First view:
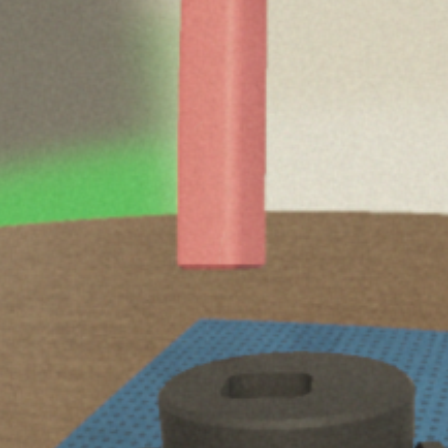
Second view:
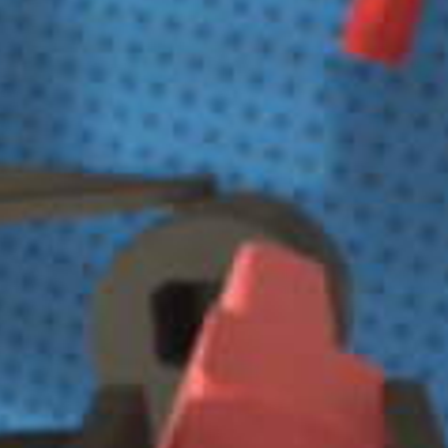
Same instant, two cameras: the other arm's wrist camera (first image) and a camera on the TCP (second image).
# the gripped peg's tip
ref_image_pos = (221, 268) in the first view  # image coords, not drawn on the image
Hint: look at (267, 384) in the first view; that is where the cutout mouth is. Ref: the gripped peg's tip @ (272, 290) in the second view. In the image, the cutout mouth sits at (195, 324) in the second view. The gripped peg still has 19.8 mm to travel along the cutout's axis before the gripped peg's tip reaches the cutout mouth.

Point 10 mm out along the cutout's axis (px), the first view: (264, 331)
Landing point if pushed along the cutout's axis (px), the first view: (227, 363)
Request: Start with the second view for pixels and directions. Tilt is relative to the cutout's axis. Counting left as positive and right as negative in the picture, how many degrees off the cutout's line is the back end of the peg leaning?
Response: -6°
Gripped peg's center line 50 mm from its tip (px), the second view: (267, 379)
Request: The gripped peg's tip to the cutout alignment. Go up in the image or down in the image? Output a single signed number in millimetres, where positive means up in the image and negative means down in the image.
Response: -11
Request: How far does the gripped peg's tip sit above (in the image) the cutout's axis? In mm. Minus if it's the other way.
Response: 11
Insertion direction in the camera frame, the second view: [0.15, -0.22, 0.97]
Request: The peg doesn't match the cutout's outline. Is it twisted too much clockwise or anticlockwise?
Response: clockwise
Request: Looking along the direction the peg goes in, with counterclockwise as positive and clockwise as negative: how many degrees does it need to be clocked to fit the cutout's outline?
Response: 23°
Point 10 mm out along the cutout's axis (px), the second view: (186, 337)
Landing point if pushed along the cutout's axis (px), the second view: (285, 269)
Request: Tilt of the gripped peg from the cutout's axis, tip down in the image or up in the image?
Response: Up
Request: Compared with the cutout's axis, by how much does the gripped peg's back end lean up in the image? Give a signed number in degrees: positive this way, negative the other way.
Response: -2
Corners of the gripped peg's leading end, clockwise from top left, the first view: (179, 269), (212, 268), (263, 268), (232, 269)
